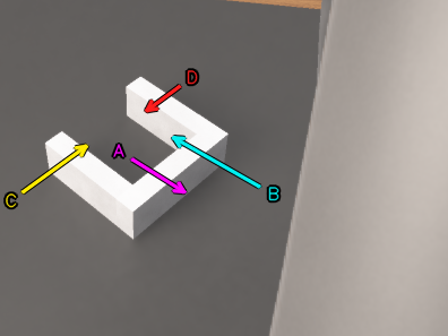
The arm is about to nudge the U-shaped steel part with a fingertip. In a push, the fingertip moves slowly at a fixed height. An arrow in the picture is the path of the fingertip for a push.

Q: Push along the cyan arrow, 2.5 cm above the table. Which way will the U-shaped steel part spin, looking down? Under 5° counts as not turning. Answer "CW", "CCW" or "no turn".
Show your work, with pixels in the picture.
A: The push goes from [259, 186] to [174, 137].
In the picture, it goes mostly left.
The center of mass is at [146, 160]. Projected to the push's height, it's at [146, 153].
The push's line passes above the center of mass.
Pushing left, above the center of mass, turns it counterclockwise.
Answer: CCW
